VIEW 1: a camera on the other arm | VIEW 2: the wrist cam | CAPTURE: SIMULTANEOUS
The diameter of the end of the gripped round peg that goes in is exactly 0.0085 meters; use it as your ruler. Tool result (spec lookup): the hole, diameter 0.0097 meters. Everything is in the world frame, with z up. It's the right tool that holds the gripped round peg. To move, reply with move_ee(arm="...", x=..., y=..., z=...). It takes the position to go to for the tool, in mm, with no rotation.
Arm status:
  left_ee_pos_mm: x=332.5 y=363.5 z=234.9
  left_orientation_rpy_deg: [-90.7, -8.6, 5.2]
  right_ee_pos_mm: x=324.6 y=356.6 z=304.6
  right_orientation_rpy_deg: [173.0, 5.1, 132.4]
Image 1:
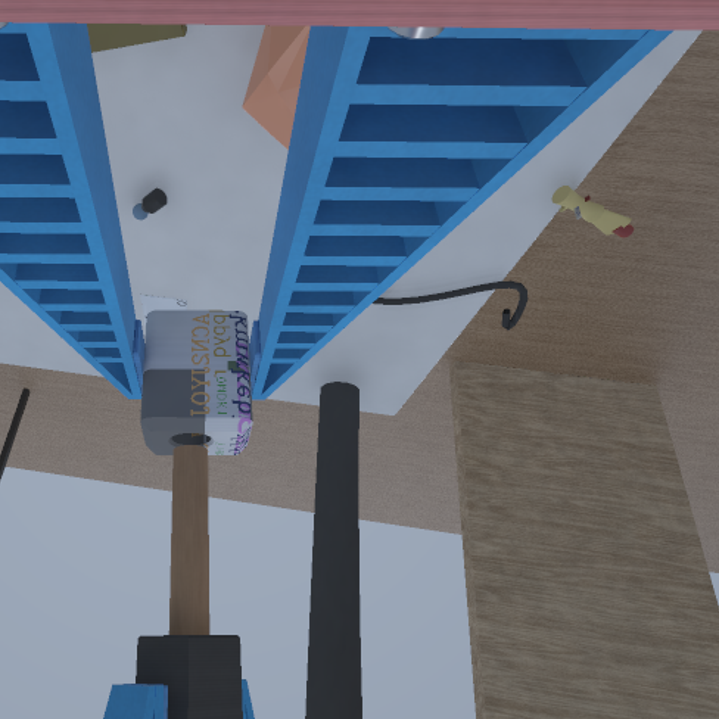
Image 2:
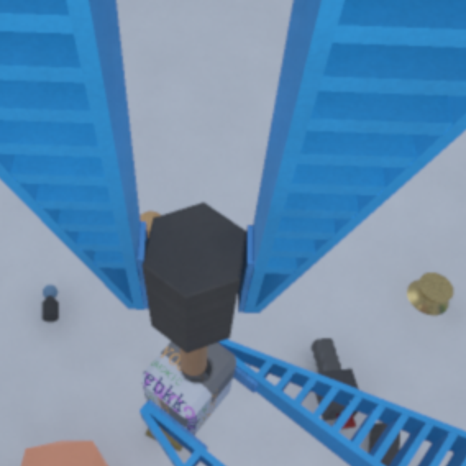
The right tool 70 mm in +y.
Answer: move_ee(arm="right", x=324.6, y=426.6, z=304.6)
